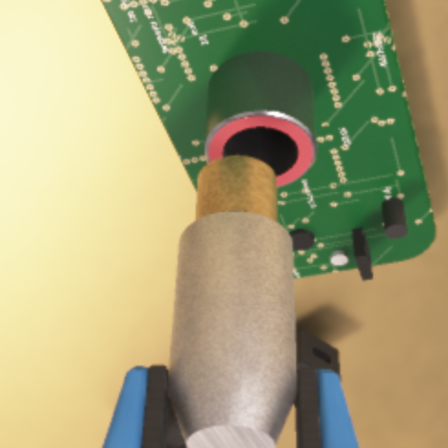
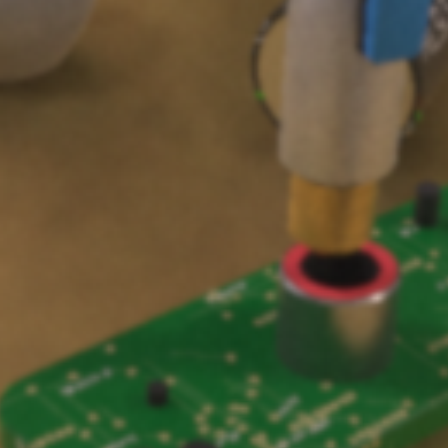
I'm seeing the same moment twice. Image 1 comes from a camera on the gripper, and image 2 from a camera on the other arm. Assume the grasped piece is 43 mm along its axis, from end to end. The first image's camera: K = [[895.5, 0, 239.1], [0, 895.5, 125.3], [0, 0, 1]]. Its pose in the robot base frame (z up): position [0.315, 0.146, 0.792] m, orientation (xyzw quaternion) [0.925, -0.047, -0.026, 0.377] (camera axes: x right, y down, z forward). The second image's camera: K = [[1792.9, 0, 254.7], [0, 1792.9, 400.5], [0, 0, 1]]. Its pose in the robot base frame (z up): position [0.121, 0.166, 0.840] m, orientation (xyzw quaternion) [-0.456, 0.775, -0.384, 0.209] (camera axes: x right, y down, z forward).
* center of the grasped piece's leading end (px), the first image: (237, 173)
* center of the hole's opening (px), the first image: (260, 153)
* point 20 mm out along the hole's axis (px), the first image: (261, 251)
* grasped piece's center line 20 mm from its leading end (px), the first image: (234, 282)
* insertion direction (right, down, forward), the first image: [0.01, -0.70, 0.71]
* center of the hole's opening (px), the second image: (340, 267)
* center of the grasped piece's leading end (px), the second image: (329, 239)
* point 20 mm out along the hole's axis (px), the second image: (347, 150)
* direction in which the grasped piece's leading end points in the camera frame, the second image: [-0.05, 0.79, 0.61]
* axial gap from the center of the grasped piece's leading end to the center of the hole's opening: 8 mm
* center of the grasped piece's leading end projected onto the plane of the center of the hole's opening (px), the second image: (326, 285)
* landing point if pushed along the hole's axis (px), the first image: (238, 136)
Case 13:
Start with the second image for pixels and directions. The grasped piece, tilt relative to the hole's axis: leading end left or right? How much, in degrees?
1° left
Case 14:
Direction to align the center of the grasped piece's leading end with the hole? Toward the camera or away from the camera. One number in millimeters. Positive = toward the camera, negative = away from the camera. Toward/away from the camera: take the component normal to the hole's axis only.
-5
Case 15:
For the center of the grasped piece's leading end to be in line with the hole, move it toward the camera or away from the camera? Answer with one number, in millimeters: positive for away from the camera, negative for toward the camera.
5
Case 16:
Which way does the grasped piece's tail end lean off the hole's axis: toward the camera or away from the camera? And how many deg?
0°
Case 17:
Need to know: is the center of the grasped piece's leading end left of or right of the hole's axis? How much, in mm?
2 mm left
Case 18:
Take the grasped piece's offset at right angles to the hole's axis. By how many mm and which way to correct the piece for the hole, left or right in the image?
2 mm right
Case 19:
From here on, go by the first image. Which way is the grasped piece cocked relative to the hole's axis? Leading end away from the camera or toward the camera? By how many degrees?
1° toward
